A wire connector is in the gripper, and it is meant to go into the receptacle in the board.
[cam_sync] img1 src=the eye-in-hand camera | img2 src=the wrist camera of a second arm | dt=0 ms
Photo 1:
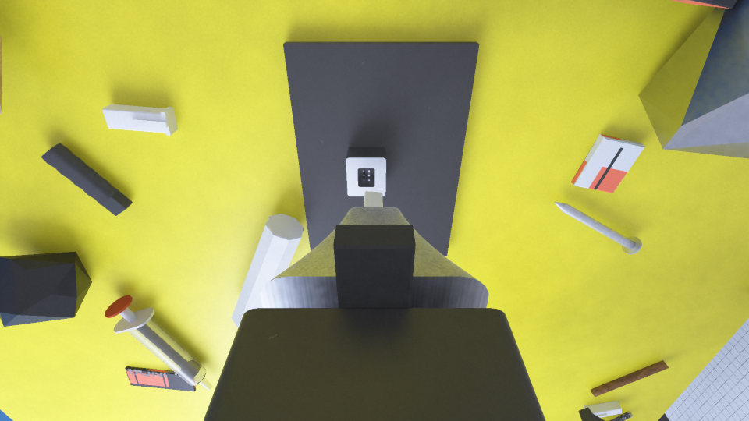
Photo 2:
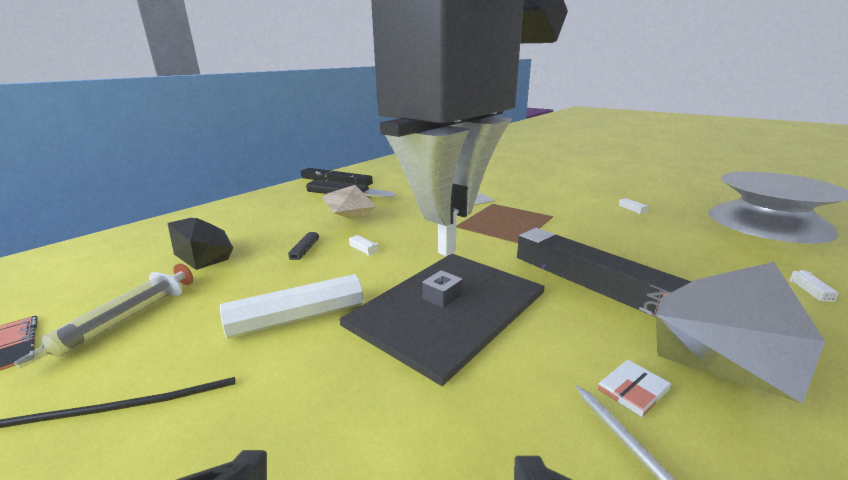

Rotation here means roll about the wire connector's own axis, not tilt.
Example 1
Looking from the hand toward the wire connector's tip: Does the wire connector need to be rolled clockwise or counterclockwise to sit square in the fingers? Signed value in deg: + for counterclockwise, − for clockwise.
5.2

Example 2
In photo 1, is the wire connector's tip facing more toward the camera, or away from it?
Away
